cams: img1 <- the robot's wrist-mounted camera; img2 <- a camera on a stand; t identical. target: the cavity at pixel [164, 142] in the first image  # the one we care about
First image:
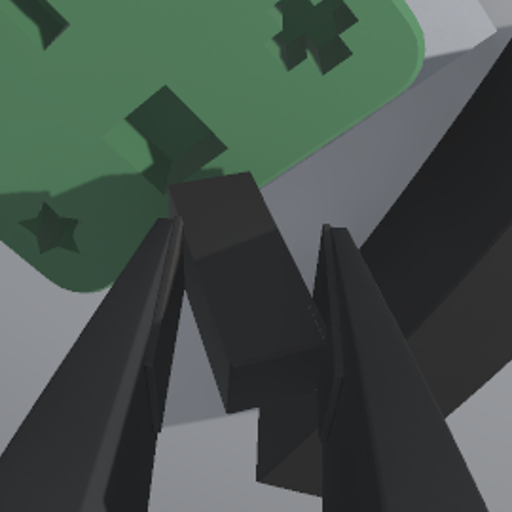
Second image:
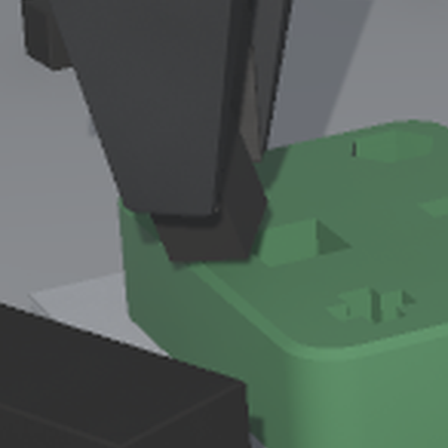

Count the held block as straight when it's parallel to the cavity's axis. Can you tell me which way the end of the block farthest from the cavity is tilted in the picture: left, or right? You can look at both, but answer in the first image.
Right
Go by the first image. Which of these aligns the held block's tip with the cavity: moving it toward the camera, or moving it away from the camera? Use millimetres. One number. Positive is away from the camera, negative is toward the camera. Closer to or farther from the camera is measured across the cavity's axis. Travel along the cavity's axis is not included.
-9.4
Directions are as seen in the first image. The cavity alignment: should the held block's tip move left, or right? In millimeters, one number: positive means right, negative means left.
-11.0
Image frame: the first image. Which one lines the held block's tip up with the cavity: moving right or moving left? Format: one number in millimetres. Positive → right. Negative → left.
-11.0
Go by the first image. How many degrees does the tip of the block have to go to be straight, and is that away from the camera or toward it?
3°, away from the camera
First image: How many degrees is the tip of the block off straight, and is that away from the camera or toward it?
3°, toward the camera
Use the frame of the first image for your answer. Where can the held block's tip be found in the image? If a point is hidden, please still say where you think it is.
[208, 206]
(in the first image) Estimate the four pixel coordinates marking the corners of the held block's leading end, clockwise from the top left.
[170, 184], [245, 171], [242, 226], [172, 239]
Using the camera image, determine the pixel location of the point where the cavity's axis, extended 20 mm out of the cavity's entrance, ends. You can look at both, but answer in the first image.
[146, 202]
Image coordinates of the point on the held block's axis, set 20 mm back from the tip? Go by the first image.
[238, 282]
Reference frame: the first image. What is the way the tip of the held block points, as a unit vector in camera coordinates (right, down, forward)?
[-0.29, -0.65, 0.71]
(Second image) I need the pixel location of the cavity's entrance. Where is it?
[292, 242]
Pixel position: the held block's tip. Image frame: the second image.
[220, 234]
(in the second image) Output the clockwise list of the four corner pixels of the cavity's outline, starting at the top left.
[233, 237], [315, 217], [353, 247], [269, 267]
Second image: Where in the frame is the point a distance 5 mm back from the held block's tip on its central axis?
[212, 215]
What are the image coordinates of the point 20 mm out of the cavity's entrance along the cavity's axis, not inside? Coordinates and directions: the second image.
[285, 146]
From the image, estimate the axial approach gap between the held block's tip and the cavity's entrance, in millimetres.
4.7
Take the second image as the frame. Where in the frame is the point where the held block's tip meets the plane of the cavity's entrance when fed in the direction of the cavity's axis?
[222, 256]
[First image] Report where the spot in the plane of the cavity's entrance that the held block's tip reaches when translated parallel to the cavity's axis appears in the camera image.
[210, 193]
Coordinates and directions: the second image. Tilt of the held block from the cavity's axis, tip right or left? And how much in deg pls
14 degrees right
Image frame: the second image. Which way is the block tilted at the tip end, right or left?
Right
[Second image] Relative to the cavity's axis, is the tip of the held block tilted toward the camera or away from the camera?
Away
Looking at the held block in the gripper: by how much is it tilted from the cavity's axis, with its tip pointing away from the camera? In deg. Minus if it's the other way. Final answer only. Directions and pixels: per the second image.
17
